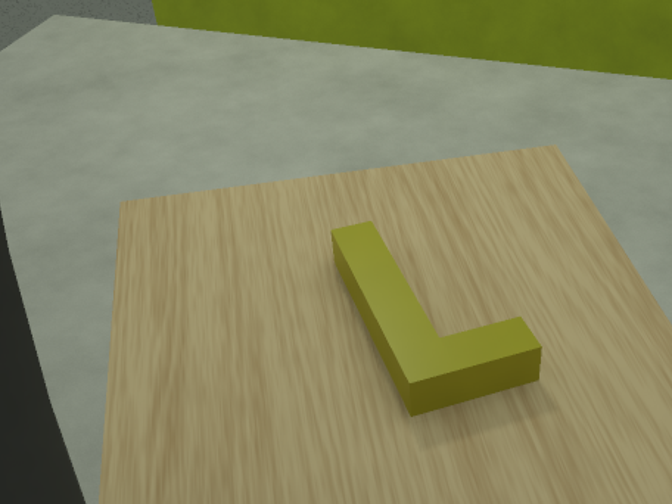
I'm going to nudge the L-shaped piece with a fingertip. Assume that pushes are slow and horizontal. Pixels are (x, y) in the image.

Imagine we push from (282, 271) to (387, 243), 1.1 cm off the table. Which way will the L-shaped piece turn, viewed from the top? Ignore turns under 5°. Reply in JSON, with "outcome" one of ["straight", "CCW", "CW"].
{"outcome": "CW"}
